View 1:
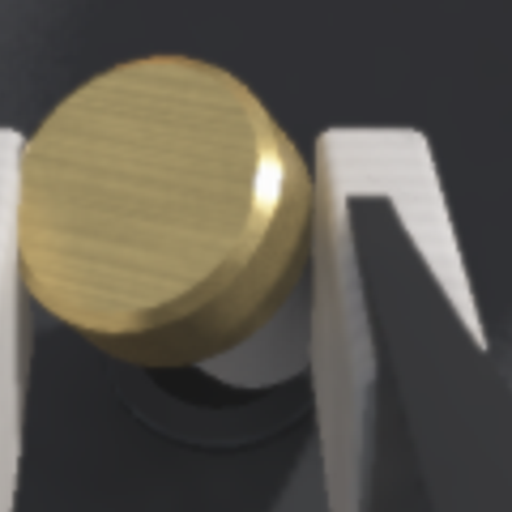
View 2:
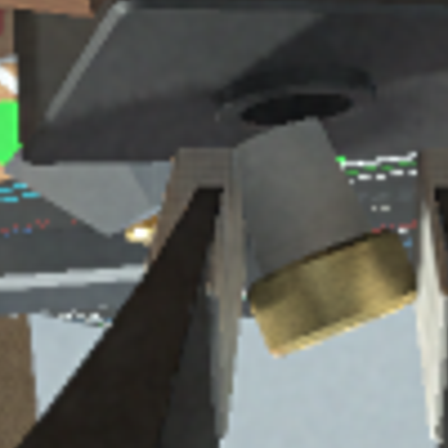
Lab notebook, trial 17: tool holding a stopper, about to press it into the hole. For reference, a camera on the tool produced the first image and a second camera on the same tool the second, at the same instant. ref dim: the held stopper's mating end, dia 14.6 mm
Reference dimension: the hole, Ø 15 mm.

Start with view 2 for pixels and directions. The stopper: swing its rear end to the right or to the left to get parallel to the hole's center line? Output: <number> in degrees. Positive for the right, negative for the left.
-15
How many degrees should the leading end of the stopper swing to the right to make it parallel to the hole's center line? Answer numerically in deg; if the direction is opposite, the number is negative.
+15
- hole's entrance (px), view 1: [220, 319]
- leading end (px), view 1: [259, 308]
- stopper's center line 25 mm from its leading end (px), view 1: [137, 187]
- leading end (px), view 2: [272, 141]
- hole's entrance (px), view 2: [296, 110]
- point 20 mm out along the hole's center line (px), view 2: [316, 264]
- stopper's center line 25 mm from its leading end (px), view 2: [347, 324]
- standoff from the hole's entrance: 4 mm
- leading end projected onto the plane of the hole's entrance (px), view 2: [268, 112]
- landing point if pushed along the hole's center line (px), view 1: [263, 323]
